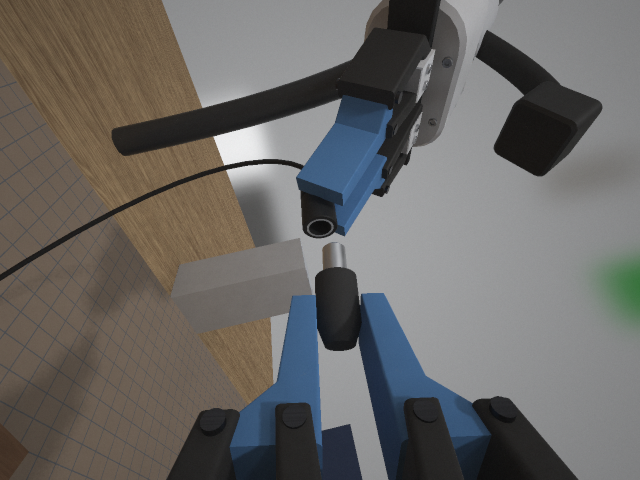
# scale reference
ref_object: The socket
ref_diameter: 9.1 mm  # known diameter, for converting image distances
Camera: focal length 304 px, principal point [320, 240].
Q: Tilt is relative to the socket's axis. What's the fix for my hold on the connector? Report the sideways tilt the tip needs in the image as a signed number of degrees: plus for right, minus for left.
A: -3°
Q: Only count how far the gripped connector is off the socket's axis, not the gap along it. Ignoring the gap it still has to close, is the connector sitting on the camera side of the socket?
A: No
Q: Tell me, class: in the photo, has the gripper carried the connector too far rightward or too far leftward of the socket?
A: It has carried it too far rightward.
